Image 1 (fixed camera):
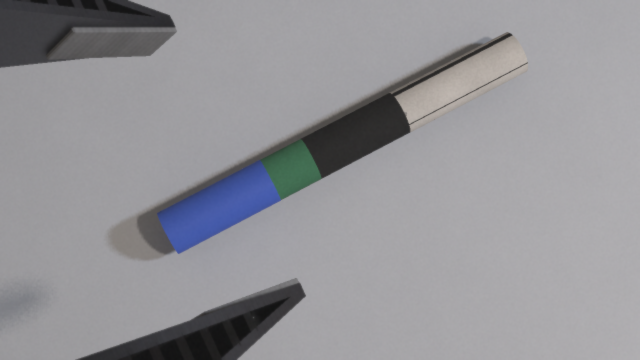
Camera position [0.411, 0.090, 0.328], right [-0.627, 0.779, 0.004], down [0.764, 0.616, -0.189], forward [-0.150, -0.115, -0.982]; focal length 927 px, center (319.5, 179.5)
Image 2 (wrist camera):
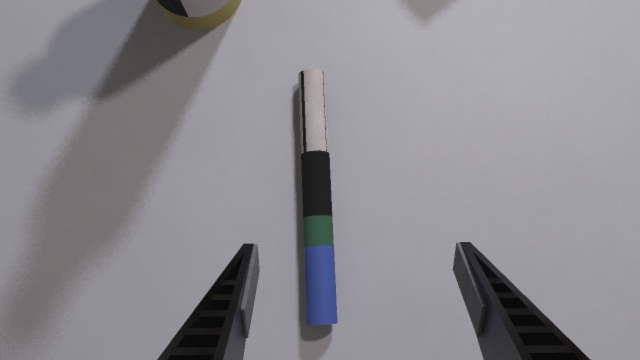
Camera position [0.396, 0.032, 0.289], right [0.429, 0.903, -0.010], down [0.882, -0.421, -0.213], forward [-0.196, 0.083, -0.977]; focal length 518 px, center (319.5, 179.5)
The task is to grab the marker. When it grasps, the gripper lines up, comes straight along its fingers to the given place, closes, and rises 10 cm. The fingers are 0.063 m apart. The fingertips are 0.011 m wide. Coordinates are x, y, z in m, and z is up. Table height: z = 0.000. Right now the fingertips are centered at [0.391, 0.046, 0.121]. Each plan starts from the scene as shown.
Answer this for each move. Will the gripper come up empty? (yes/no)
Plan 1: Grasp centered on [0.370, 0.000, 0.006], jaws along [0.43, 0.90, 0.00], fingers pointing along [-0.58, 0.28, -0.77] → yes
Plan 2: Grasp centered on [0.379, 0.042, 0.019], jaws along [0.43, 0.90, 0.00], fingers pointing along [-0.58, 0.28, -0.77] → yes
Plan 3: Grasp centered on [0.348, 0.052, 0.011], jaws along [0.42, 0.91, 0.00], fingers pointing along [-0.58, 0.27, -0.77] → no
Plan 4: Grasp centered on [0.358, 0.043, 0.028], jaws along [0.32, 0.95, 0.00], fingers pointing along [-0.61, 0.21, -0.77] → yes
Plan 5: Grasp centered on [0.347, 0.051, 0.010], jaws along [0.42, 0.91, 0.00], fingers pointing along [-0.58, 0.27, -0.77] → no
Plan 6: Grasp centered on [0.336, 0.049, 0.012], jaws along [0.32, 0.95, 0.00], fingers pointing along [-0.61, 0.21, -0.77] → no
